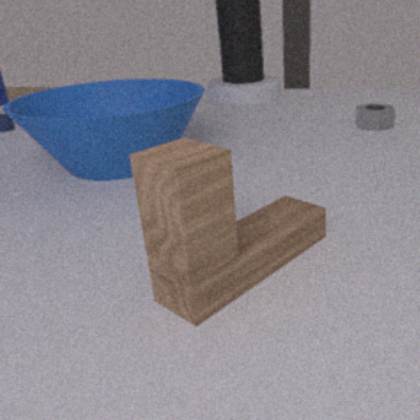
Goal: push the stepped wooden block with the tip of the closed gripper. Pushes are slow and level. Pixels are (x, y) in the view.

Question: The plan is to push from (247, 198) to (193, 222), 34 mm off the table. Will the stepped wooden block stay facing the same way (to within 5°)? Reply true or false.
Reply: true

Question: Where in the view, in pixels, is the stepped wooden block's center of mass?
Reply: (223, 234)
